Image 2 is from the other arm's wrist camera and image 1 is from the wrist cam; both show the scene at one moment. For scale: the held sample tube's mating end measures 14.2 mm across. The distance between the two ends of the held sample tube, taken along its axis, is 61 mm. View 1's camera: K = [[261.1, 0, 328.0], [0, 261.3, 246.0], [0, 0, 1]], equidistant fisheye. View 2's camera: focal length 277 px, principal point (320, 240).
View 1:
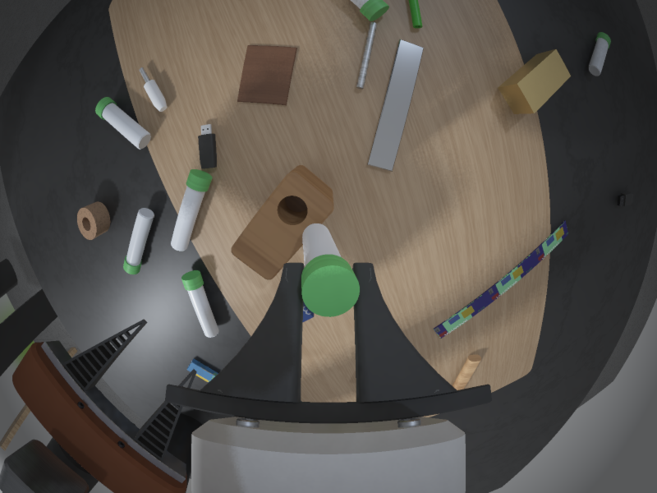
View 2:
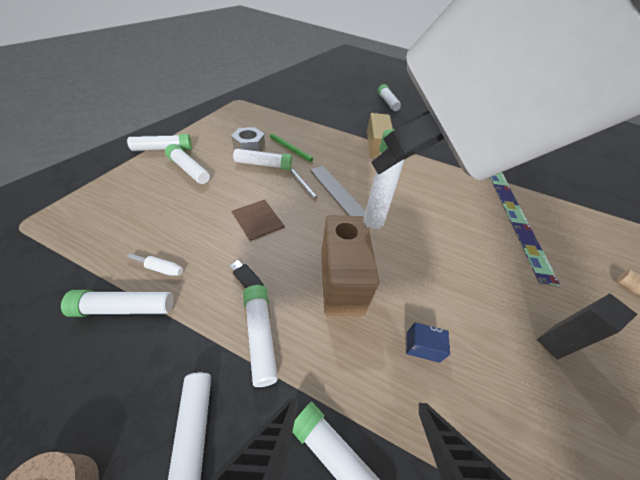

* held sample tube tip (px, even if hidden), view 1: (316, 236)
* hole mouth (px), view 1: (292, 210)
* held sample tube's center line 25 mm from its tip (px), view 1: (320, 252)
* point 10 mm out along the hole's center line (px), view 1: (289, 215)
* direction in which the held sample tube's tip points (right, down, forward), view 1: [-0.11, -0.30, 0.95]
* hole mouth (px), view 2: (346, 231)
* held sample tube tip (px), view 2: (373, 223)
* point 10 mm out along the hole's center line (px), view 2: (349, 221)
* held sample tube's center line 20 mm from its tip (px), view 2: (380, 198)
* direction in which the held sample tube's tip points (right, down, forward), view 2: [-0.10, 0.75, 0.65]
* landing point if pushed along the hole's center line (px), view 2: (370, 231)
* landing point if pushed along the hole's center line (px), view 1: (316, 230)

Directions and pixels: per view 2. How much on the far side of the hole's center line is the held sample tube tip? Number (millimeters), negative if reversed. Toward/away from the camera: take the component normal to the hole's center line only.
5

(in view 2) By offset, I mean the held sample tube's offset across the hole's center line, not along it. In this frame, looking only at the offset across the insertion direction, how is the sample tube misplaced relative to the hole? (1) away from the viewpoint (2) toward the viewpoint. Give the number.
1

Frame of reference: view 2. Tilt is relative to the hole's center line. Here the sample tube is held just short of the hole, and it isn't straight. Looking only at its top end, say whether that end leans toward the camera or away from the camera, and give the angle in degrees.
Away from the camera, 8°

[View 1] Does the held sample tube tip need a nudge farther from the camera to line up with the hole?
no

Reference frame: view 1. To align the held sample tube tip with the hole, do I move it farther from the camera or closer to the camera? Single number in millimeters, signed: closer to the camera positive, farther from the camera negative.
7

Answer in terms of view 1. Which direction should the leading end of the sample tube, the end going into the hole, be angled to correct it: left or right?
right

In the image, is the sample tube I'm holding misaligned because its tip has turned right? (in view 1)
No
